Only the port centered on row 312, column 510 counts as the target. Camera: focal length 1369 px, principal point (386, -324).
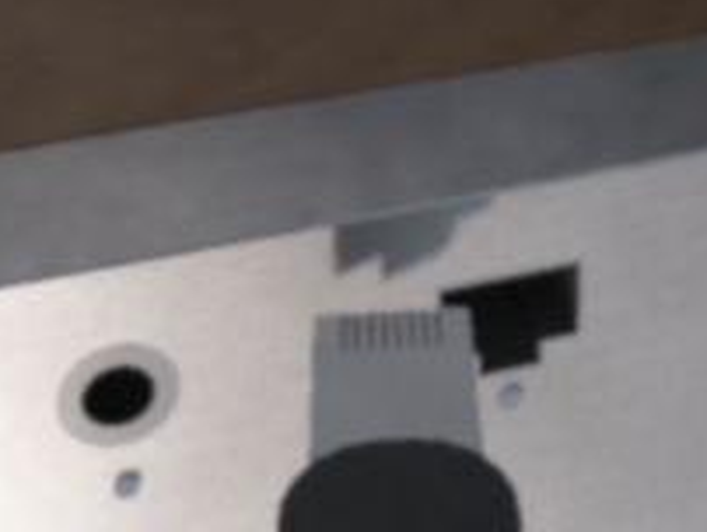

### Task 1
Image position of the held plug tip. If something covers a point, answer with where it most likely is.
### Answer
(391, 344)
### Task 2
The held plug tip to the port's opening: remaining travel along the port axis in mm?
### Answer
5.5 mm
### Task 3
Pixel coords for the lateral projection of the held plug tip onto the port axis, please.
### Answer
(534, 360)
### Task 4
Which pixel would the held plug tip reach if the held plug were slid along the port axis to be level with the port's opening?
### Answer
(373, 294)
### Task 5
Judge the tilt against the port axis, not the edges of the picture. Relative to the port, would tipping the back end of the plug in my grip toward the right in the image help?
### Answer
Yes
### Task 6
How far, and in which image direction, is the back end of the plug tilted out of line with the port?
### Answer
13.1° to the left
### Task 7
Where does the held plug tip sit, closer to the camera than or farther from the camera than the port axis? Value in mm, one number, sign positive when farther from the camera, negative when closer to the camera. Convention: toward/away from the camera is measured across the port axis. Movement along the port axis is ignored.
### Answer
-7.9
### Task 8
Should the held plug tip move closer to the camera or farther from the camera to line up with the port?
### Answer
Farther
